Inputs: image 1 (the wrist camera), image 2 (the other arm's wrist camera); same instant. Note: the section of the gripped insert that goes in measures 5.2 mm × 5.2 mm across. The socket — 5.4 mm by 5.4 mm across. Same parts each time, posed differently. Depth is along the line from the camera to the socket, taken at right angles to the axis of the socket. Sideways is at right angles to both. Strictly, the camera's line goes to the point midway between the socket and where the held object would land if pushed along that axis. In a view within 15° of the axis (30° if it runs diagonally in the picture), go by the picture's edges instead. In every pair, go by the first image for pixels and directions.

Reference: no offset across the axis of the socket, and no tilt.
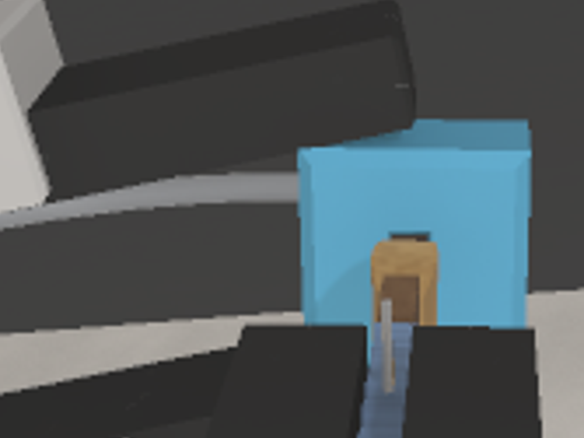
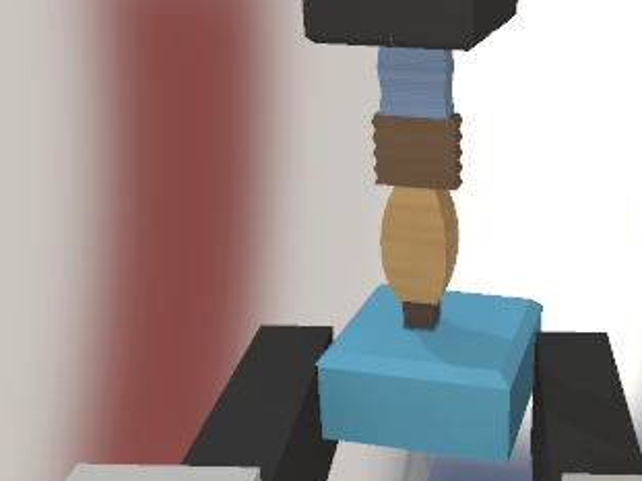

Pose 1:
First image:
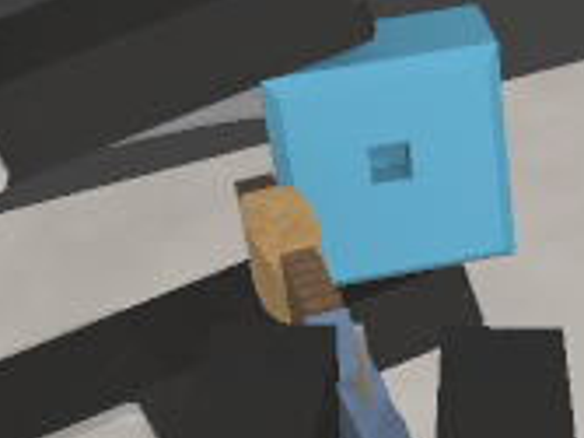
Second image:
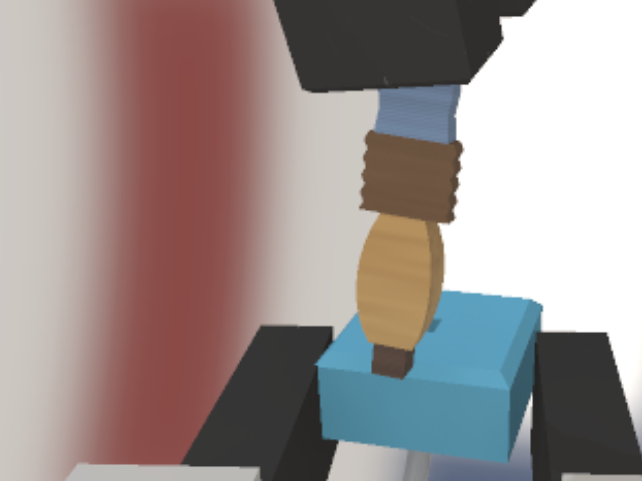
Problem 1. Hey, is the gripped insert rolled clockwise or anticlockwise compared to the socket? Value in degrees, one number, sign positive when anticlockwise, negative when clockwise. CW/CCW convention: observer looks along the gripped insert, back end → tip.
0

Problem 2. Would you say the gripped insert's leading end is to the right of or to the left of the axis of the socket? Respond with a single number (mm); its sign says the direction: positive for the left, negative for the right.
+18

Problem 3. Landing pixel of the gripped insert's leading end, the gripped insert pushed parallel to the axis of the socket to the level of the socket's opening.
(255, 190)

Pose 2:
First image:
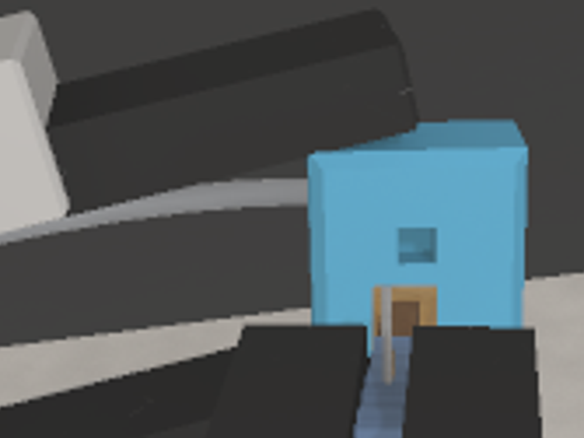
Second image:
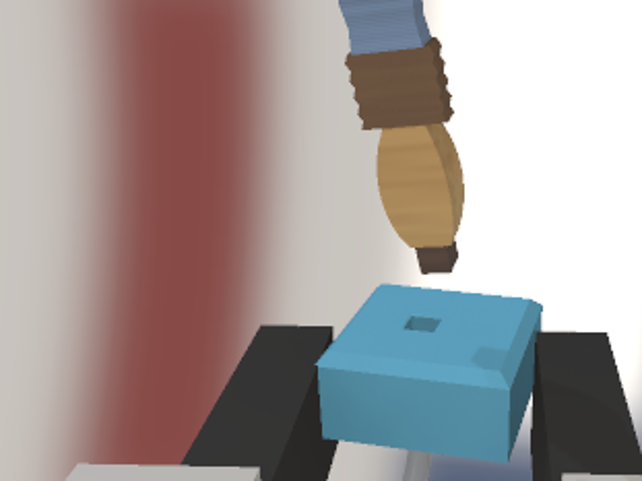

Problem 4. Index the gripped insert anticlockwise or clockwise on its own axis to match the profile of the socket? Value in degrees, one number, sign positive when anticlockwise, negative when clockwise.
0

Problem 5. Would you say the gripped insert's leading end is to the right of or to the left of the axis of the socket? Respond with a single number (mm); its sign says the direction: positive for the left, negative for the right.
+3

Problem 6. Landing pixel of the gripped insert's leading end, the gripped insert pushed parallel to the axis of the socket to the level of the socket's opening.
(403, 272)

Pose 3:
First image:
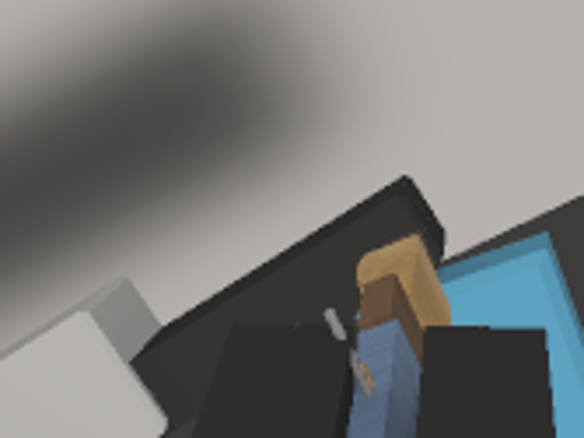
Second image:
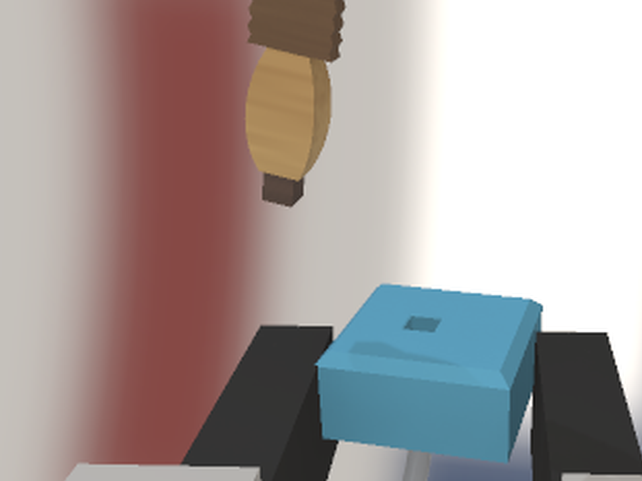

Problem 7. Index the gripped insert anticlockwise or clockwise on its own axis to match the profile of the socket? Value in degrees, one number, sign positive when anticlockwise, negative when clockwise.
-2

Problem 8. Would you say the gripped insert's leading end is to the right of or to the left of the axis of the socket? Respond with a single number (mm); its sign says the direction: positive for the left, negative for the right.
+8

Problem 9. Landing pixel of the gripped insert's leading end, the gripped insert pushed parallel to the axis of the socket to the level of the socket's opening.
(422, 224)

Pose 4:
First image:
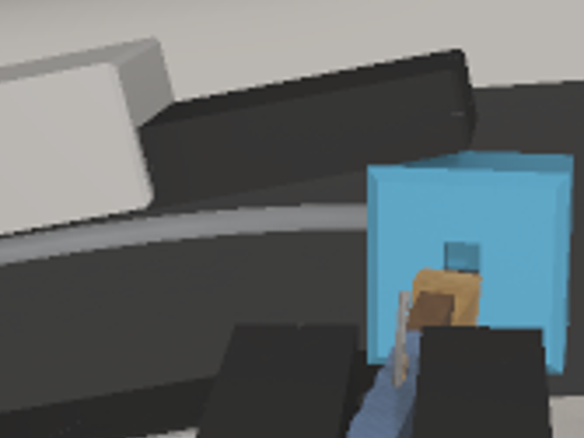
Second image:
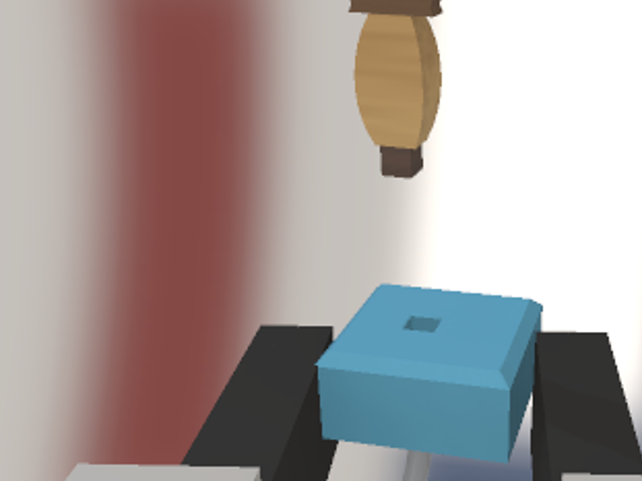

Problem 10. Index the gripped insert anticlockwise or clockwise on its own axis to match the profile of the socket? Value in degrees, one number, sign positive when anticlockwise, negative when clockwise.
+4

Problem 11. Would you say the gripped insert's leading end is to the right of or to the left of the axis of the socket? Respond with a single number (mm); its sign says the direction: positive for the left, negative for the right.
-1

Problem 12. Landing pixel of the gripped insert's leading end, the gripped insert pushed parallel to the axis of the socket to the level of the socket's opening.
(477, 239)

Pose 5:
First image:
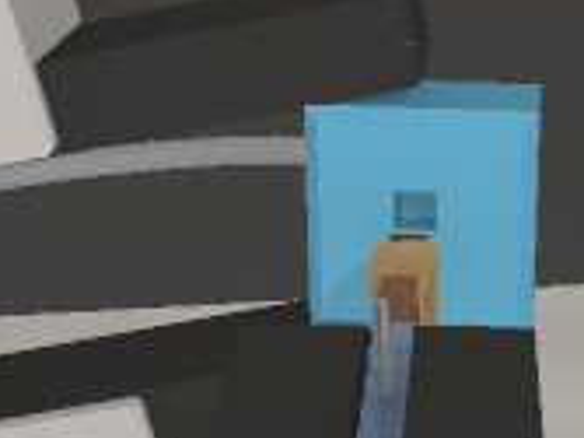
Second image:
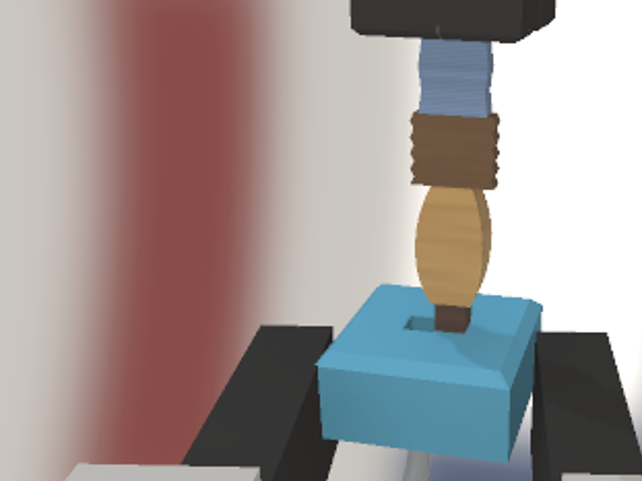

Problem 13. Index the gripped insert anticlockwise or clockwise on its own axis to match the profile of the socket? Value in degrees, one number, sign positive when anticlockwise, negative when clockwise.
-2

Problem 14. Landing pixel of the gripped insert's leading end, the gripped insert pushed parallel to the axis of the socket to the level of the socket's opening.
(410, 250)
